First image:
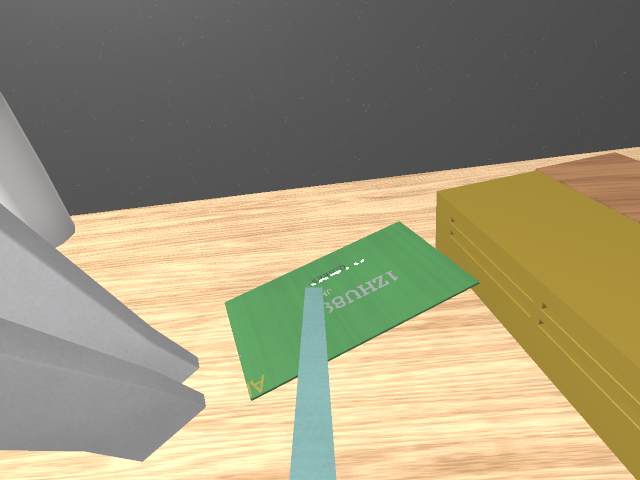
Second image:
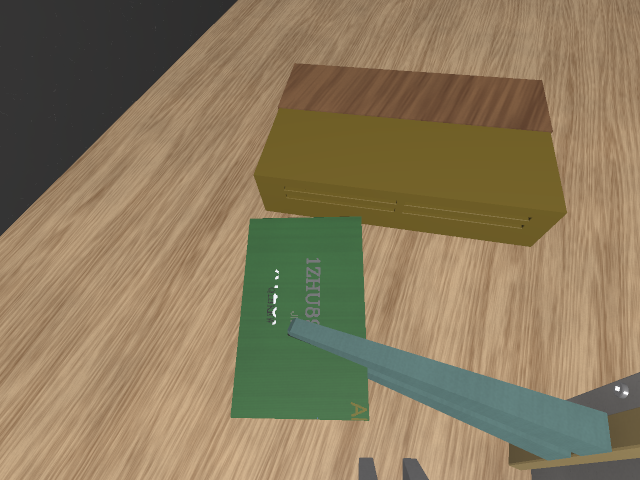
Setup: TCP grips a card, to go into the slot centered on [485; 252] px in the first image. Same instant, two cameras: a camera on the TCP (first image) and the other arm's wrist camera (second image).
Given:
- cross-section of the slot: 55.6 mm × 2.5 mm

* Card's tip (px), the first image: (434, 247)
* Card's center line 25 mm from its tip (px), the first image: (380, 274)
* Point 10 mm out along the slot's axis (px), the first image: (459, 258)
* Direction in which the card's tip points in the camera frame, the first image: [0.90, -0.41, 0.17]
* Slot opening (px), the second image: (338, 195)
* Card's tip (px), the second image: (305, 217)
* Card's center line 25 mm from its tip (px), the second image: (303, 267)
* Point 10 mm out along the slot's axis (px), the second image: (335, 212)
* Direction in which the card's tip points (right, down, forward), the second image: [0.01, -0.93, 0.36]
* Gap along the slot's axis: 14 mm
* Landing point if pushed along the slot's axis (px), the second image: (310, 195)
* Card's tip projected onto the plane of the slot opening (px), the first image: (465, 240)
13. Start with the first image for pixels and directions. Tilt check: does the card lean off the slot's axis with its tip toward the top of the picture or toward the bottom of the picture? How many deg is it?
13° up
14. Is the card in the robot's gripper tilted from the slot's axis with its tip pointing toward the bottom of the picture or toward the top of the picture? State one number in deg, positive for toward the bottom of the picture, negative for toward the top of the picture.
-13
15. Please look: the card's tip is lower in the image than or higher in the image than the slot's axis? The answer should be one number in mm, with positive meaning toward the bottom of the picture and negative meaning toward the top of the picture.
-6
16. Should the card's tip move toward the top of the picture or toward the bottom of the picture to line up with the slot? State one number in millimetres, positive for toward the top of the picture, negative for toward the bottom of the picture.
-6
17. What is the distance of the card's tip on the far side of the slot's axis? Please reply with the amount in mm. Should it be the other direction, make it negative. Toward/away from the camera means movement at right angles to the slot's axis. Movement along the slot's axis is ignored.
13
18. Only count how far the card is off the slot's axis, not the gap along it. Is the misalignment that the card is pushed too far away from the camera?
Yes
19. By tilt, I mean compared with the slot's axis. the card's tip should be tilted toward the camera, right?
yes
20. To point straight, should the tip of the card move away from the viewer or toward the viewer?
toward
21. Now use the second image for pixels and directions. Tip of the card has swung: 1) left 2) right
1
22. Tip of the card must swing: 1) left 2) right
2
